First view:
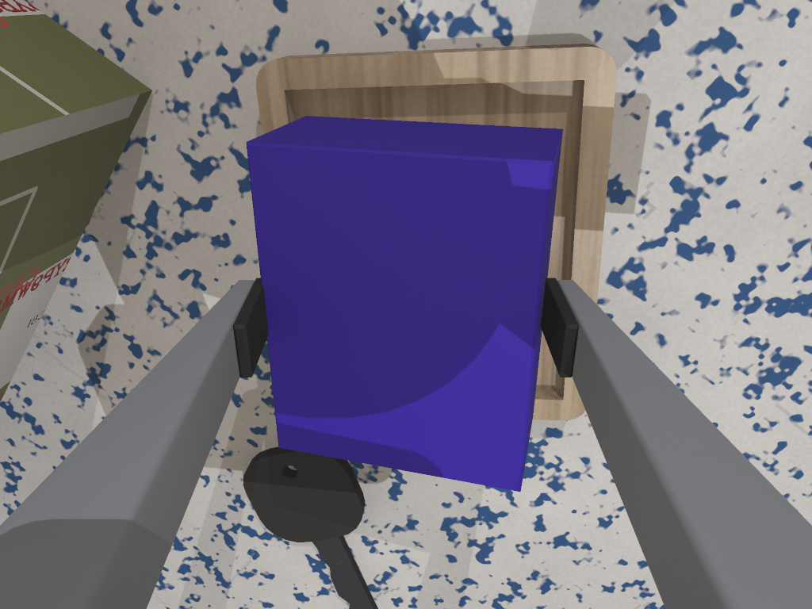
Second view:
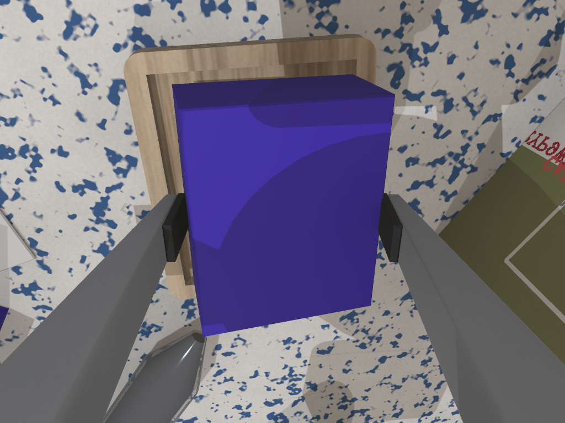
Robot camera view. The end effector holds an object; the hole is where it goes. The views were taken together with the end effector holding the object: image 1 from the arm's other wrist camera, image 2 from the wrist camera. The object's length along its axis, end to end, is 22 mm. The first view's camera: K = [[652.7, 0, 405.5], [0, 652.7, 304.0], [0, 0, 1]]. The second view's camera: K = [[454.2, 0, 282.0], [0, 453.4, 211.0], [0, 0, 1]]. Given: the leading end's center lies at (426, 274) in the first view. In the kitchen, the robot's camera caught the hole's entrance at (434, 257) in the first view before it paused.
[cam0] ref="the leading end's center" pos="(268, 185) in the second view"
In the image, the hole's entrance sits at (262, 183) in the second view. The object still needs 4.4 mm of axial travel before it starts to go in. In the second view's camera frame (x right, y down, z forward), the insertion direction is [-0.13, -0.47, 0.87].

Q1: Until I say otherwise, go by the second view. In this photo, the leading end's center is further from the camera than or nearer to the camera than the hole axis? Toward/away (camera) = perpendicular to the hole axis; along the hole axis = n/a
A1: nearer
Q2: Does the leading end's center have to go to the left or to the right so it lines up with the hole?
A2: left
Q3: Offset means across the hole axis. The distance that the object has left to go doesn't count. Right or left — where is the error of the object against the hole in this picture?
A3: Right
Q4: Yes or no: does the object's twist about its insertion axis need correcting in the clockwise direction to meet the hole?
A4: No
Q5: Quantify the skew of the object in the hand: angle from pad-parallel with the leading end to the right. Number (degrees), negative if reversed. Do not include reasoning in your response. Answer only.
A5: -15
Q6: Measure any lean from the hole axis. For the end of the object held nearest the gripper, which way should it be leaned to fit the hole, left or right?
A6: left
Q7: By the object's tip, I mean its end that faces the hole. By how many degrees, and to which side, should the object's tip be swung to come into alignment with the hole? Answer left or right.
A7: 8 degrees, right
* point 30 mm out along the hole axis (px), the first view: (416, 331)
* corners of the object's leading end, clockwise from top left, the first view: (306, 115), (563, 128), (533, 415), (324, 383)
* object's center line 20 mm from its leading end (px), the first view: (396, 322)
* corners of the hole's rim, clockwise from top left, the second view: (146, 74), (356, 59), (350, 266), (185, 285)
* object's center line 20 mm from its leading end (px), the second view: (289, 220)
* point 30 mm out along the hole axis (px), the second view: (274, 241)
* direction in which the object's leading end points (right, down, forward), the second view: [-0.26, -0.45, 0.85]
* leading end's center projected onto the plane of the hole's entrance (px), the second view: (266, 178)
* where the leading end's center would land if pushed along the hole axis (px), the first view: (428, 265)
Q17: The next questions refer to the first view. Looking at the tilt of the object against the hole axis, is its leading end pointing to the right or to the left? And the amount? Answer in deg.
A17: right, 8 deg
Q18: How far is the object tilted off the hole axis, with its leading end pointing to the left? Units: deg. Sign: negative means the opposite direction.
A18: -8
